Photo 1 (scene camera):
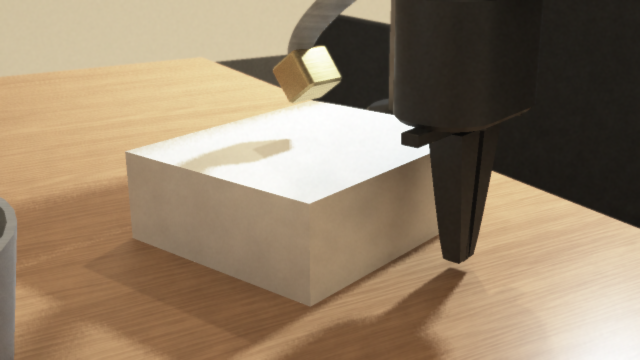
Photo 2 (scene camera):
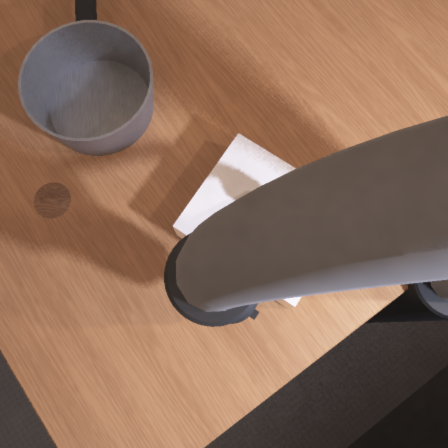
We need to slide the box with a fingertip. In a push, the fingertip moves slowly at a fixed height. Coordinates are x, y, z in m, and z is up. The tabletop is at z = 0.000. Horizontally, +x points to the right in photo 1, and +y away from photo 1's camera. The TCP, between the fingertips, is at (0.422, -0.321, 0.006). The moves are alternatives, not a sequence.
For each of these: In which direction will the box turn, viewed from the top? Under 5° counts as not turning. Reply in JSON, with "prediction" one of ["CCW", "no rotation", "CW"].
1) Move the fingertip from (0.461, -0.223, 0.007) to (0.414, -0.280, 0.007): {"prediction": "CW"}
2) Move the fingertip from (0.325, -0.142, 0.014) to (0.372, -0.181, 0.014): {"prediction": "CW"}
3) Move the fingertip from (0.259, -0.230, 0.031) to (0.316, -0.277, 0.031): {"prediction": "CCW"}
